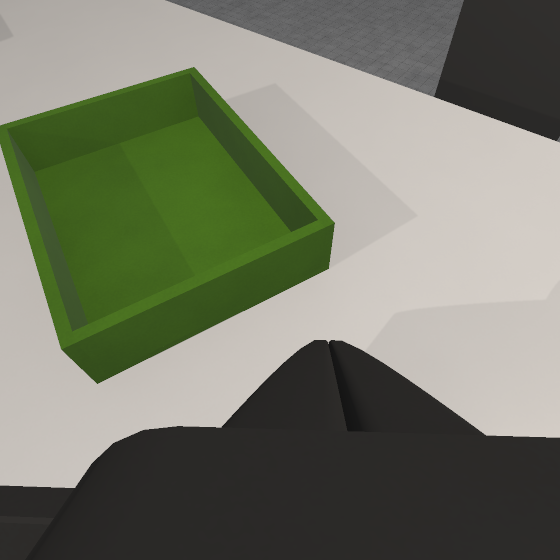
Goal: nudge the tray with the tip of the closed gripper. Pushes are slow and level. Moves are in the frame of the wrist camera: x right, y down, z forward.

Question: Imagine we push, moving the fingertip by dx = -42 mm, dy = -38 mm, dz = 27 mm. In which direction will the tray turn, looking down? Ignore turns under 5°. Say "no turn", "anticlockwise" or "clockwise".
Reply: no turn
